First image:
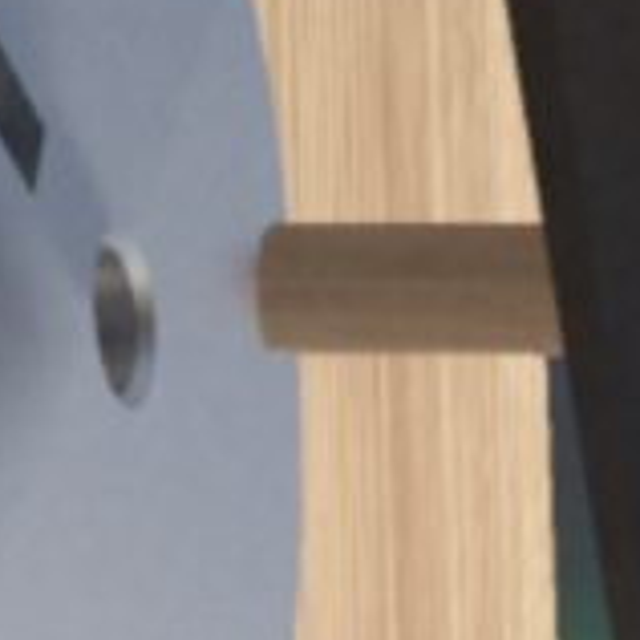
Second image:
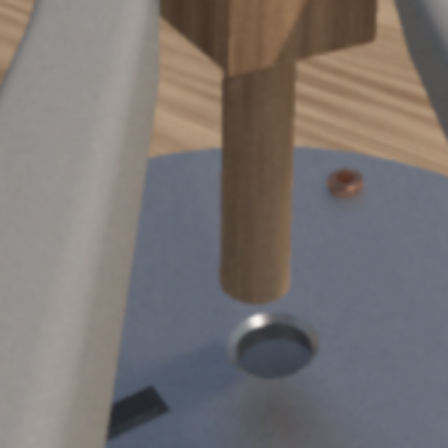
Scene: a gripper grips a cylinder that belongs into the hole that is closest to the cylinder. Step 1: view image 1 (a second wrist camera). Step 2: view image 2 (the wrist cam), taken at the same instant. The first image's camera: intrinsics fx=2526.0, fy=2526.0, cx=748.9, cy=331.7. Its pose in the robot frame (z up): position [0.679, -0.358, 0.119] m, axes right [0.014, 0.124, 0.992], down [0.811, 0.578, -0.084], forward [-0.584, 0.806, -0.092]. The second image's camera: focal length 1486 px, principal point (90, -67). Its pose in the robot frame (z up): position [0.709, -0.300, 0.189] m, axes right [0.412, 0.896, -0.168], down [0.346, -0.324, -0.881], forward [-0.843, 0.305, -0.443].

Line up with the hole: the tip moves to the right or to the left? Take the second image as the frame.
right

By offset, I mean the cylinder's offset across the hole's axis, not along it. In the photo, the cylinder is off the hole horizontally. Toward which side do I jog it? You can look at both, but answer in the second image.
The right side

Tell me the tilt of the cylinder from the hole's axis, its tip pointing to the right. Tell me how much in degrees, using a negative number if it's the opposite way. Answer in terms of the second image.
-8

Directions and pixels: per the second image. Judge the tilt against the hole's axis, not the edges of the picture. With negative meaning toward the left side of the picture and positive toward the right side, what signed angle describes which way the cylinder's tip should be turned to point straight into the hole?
+8°

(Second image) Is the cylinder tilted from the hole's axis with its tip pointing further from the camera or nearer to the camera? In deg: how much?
nearer, 5 degrees
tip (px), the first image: (265, 288)
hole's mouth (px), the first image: (125, 318)
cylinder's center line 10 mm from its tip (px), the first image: (439, 289)
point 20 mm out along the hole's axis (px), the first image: (464, 289)
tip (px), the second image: (254, 286)
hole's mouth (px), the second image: (272, 344)
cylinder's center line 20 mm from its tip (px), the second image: (257, 128)
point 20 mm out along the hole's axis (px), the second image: (251, 203)
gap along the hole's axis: 8 mm
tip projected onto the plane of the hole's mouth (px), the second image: (263, 344)
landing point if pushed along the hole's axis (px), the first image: (122, 300)
